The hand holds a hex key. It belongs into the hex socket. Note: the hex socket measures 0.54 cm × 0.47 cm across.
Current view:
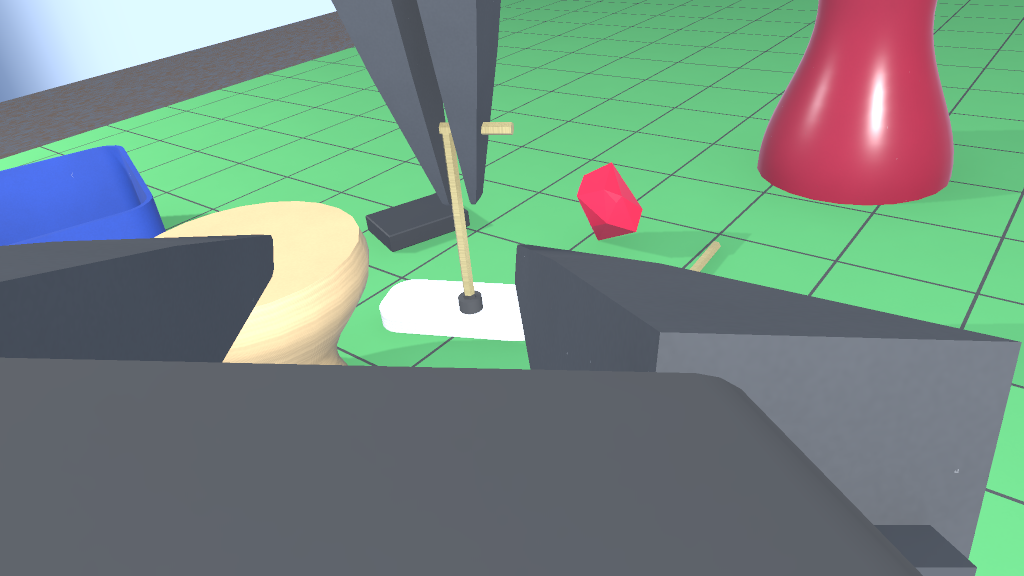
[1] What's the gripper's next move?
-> It's lined up and straight, so slide it straight in.
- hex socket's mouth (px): [469, 296]
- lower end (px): [469, 293]
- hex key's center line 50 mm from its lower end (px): [454, 181]
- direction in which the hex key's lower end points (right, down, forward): [0.09, 0.86, 0.51]
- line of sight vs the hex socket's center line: 59°
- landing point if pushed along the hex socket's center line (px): [469, 296]
